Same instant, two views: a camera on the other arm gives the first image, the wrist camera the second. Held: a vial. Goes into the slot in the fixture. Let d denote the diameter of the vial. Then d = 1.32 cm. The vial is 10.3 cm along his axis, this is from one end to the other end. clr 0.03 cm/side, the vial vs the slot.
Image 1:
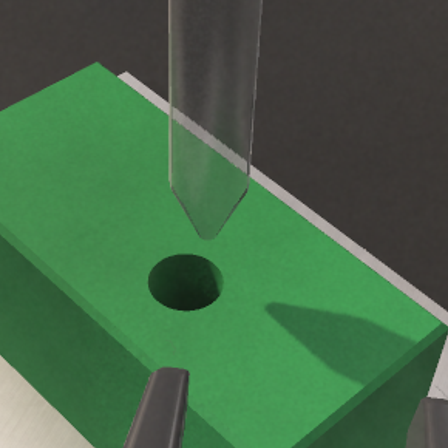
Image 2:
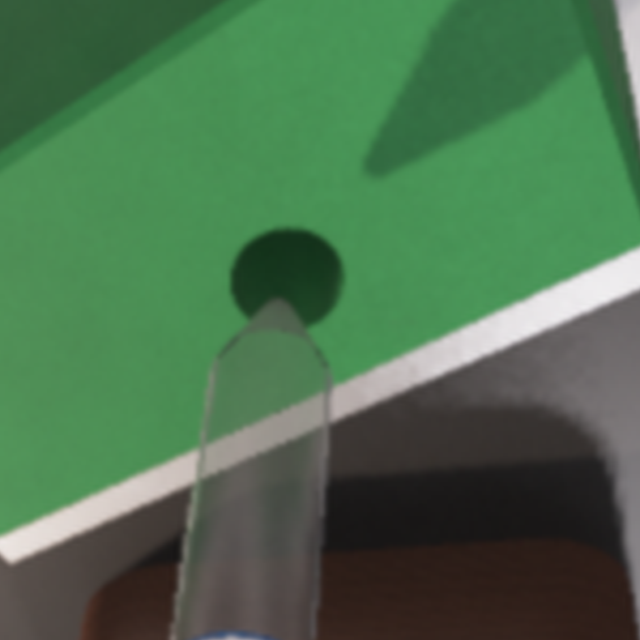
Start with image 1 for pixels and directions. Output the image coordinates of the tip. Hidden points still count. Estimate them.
(207, 233)
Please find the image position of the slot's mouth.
(185, 281)
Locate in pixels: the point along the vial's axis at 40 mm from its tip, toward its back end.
(214, 35)
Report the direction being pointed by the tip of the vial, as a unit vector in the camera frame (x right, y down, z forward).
[-0.07, 0.64, 0.77]
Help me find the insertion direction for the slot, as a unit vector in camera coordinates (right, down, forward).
[-0.07, 0.61, 0.79]
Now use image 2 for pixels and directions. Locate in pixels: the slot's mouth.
(287, 281)
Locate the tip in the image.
(278, 312)
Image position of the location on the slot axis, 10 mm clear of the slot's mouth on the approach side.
(284, 337)
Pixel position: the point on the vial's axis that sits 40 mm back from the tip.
(249, 582)
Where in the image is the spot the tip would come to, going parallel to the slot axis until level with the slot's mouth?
(281, 251)
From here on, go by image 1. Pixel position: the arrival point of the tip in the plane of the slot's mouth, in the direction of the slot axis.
(206, 275)
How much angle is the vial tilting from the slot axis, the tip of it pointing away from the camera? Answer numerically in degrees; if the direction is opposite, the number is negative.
-1.9
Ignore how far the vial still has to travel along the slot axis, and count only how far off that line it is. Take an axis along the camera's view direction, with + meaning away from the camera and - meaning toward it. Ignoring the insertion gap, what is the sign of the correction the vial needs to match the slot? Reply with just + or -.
-
